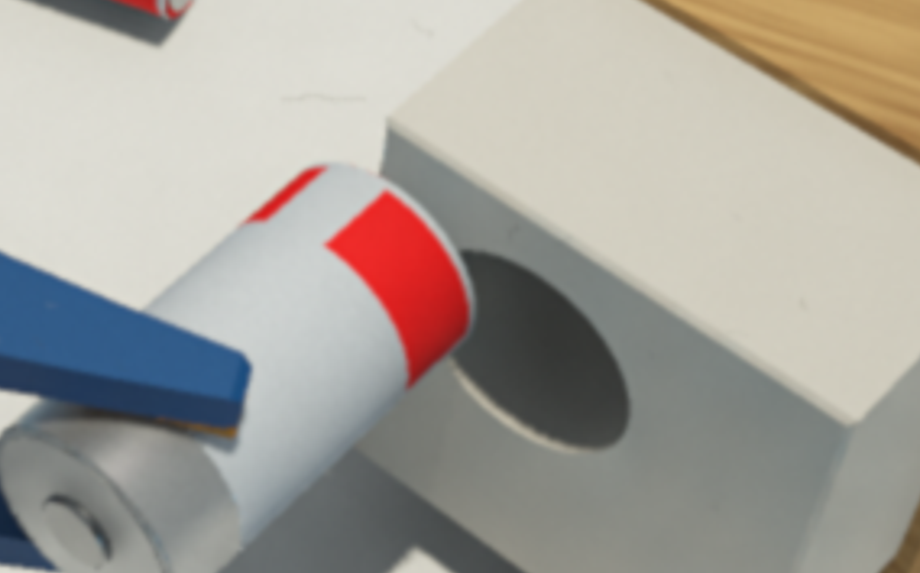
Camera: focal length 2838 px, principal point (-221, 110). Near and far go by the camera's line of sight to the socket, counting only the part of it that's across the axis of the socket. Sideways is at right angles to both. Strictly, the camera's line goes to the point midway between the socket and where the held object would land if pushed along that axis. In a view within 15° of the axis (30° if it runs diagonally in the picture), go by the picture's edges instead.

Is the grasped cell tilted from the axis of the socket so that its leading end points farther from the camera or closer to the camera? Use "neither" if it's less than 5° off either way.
neither
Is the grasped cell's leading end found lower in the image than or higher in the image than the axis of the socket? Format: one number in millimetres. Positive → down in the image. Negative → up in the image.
-18
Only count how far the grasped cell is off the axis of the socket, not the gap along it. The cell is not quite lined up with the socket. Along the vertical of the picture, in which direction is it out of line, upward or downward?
Upward
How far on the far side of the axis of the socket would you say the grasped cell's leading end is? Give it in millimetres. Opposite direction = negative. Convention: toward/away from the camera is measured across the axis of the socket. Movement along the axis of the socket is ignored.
6
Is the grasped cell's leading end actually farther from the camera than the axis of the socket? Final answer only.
Yes
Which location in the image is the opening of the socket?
(522, 352)
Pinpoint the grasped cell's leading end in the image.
(382, 255)
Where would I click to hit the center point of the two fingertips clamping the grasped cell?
(226, 482)
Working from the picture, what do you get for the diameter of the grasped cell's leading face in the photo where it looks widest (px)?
233 px
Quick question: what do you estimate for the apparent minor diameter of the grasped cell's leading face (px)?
122 px
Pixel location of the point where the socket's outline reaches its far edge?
(472, 395)
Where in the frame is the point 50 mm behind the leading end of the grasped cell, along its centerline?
(81, 527)
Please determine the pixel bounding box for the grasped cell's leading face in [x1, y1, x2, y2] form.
[292, 160, 476, 348]
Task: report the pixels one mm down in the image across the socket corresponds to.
9.4
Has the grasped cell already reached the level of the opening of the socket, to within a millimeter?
Yes
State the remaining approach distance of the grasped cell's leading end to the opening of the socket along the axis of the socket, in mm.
0 mm
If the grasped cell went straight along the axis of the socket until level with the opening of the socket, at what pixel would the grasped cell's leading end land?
(383, 254)
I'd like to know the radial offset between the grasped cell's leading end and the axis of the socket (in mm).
19 mm
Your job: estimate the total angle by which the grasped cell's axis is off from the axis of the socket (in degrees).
0°
